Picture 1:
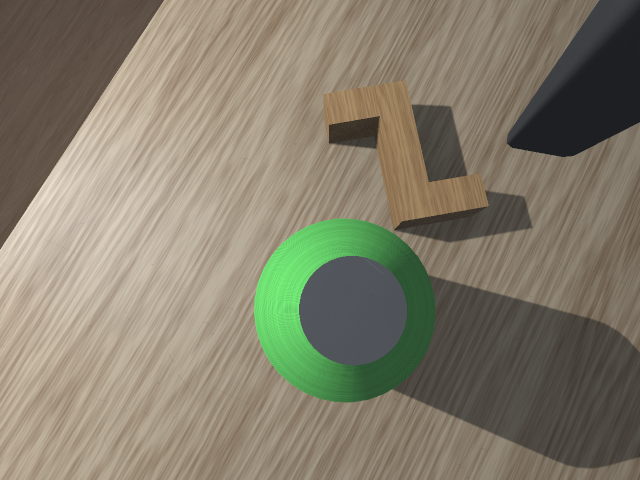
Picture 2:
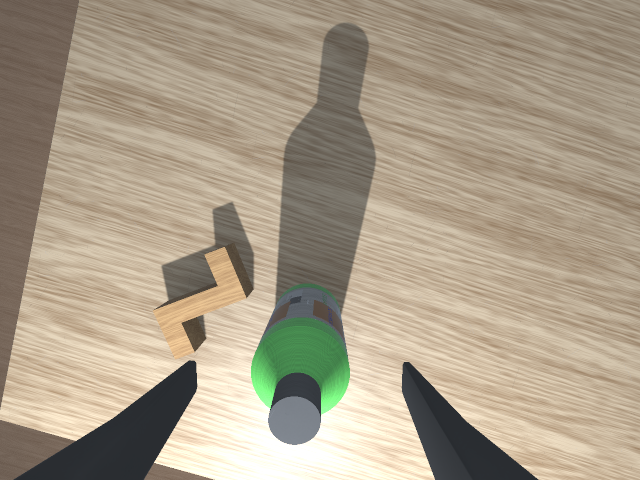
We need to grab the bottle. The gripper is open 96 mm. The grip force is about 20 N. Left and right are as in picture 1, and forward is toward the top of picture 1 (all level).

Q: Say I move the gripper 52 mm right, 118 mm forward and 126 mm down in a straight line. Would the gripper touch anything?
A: No.
